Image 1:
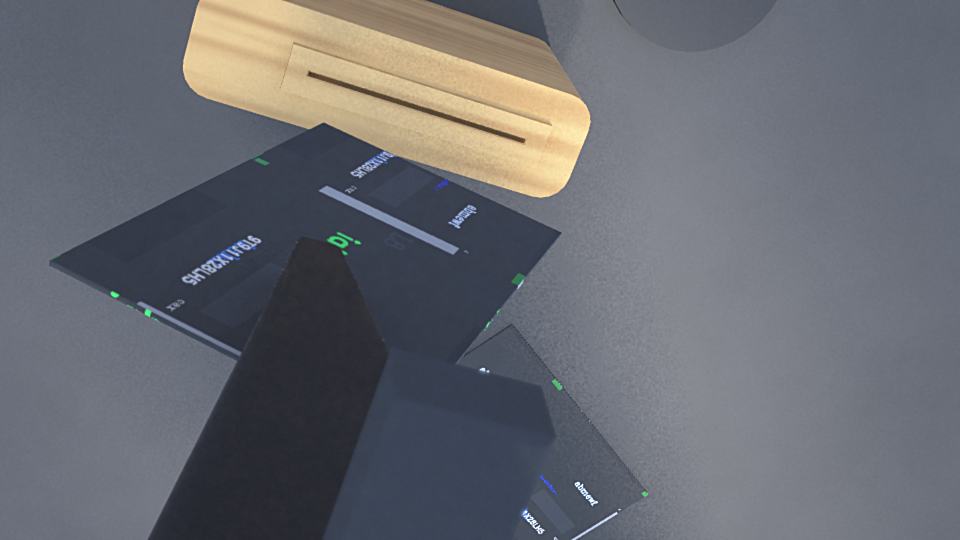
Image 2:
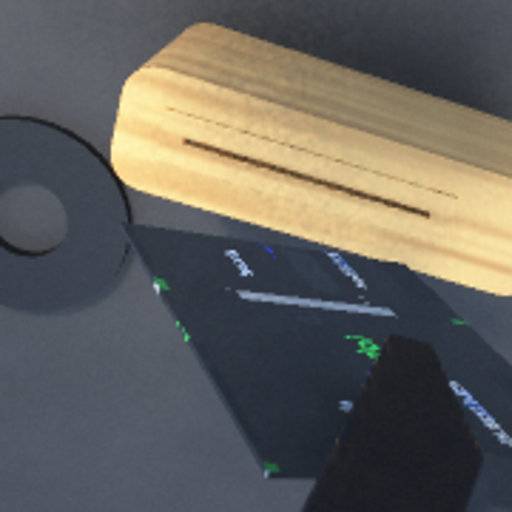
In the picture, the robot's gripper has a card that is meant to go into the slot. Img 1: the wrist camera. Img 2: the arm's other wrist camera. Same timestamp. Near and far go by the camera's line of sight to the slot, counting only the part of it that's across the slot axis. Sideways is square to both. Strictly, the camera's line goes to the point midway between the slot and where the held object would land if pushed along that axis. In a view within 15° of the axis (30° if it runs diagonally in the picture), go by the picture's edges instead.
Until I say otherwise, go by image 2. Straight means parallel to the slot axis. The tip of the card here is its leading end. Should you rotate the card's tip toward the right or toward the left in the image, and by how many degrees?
Toward the right, 23.3°
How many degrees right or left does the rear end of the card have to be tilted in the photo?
23.3° left.
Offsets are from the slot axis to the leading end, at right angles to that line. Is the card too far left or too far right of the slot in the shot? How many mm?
Left, 2.1 mm
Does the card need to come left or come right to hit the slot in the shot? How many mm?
Right, 2.1 mm
